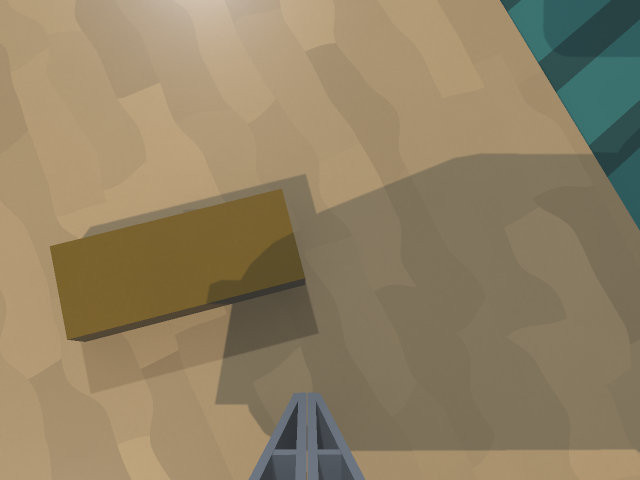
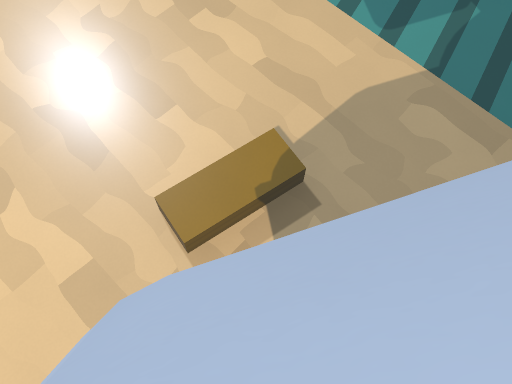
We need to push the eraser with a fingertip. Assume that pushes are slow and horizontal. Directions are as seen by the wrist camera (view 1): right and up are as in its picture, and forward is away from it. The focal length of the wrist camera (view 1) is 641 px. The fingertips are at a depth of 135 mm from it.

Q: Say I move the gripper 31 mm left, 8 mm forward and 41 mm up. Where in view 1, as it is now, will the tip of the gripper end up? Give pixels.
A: [169, 229]

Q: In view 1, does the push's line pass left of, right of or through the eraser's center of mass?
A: Right of it

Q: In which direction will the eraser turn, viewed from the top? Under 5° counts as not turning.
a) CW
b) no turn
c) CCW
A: c

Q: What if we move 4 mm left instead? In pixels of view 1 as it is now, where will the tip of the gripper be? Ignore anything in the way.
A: [289, 423]
